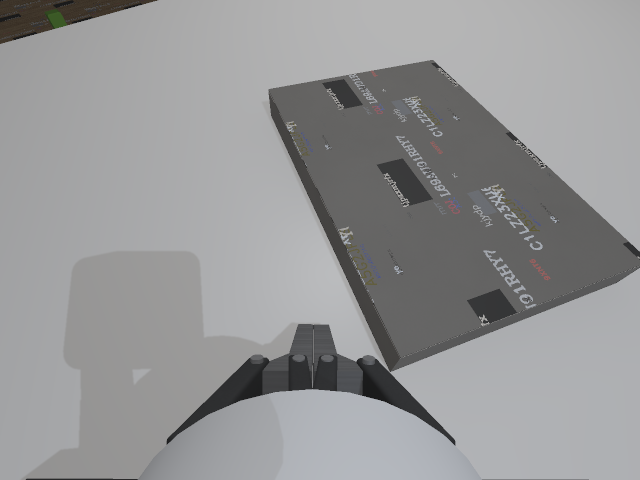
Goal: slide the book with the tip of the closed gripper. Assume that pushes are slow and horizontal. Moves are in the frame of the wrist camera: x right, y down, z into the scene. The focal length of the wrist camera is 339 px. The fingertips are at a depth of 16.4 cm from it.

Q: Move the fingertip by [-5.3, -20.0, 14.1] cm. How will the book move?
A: It slides along with almost no turn.

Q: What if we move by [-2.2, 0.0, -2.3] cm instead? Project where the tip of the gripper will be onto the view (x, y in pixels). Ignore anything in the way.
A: [258, 350]

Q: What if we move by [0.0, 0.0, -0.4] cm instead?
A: [313, 337]
